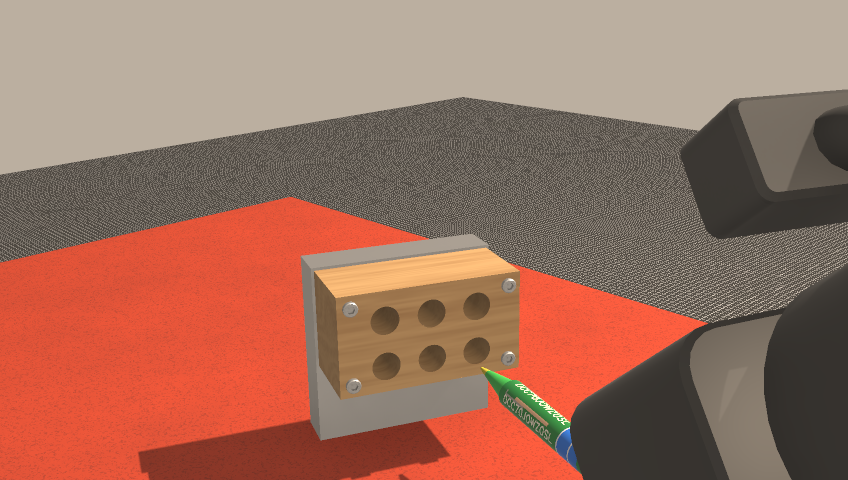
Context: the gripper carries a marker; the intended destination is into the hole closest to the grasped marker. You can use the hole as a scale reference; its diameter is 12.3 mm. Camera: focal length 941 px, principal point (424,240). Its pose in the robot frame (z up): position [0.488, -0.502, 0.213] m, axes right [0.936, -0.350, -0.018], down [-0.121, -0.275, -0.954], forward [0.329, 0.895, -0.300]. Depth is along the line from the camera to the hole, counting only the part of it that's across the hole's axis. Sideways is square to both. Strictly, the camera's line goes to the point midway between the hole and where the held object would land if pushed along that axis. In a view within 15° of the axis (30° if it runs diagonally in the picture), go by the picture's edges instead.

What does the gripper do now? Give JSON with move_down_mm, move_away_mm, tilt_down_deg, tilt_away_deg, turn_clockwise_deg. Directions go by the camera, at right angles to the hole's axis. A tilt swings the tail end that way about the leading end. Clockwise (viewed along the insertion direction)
{"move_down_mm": -3.9, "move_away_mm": -4.3, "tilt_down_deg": 3, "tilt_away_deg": -2, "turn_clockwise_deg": 0}
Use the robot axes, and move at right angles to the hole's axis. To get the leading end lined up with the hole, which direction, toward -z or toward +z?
+z
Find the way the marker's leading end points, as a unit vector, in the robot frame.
[-0.06, 1.00, 0.00]
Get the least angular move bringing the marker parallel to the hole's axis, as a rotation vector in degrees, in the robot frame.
[0, 0, -3]
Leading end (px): (481,368)
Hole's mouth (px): (476,350)
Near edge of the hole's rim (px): (467,342)
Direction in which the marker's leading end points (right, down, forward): [-0.40, -0.27, 0.87]
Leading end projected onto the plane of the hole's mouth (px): (476,363)
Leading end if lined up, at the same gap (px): (481,355)
